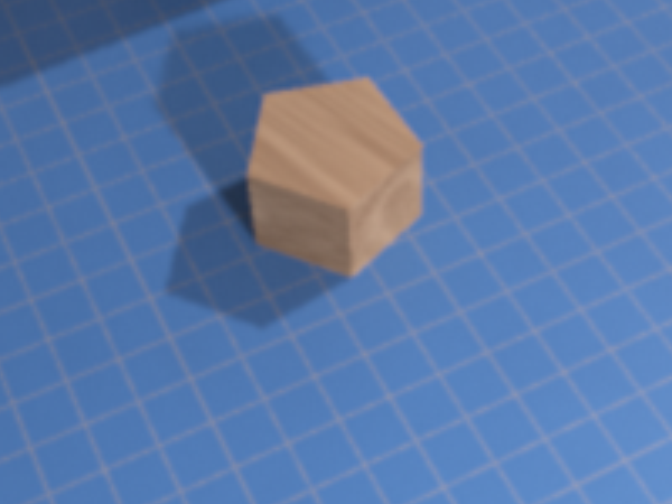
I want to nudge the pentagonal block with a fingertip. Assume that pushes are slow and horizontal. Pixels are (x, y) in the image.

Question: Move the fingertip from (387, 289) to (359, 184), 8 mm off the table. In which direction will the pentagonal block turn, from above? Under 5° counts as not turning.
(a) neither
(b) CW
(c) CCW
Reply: c

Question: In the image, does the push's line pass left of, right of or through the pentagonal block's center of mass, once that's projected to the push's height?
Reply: Right of it

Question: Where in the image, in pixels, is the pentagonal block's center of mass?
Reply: (332, 174)

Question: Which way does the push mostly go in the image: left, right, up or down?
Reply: up
